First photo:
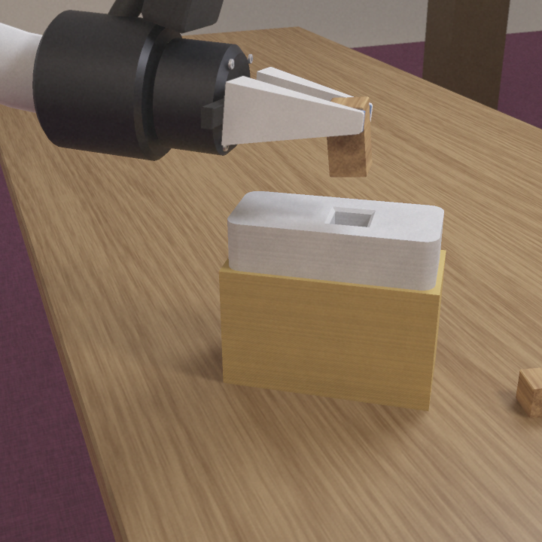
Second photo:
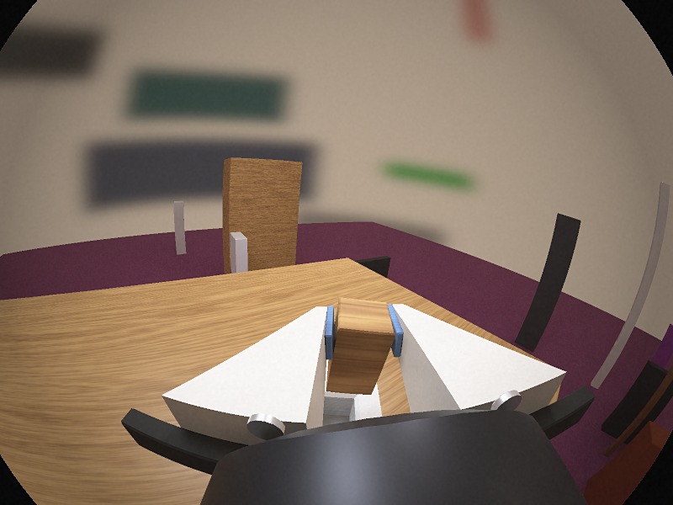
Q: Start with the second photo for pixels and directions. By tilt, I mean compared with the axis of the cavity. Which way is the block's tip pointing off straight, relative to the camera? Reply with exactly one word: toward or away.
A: away
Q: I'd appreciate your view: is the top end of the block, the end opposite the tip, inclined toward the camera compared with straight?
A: Yes
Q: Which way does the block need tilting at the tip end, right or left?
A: Right
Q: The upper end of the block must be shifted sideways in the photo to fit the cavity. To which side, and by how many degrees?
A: Left, 2.4°
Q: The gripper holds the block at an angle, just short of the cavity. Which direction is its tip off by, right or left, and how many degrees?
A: Left, 2.4 degrees
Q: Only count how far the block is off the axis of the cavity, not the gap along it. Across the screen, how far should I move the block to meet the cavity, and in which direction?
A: 2 mm to the left
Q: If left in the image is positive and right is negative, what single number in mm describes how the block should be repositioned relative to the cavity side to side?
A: +2 mm
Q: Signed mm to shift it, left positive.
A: 2 mm
